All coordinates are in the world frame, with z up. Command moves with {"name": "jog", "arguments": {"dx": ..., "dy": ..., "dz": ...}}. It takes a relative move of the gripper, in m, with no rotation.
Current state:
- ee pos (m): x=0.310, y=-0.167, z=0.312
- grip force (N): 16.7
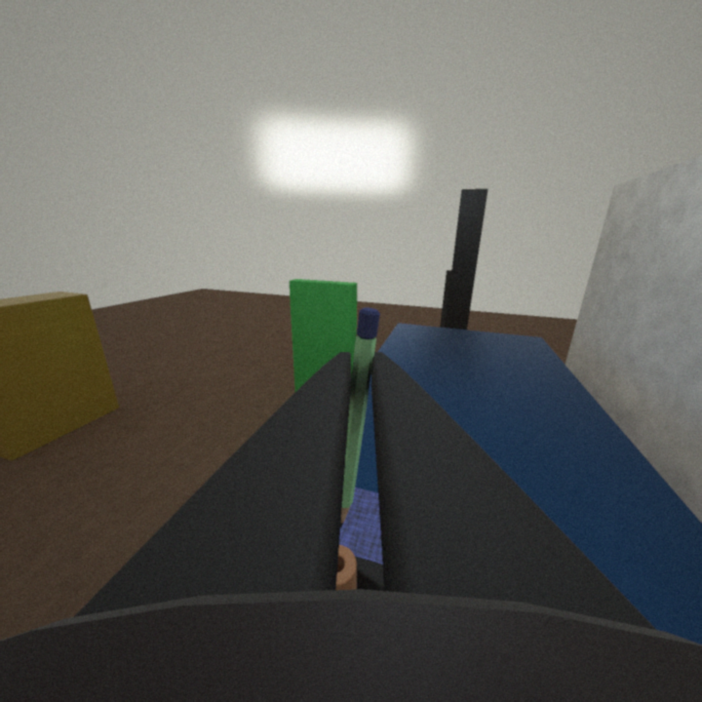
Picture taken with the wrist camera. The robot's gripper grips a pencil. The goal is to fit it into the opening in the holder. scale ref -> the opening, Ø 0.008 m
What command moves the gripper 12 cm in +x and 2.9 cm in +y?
{"name": "jog", "arguments": {"dx": 0.120, "dy": 0.029, "dz": 0.000}}
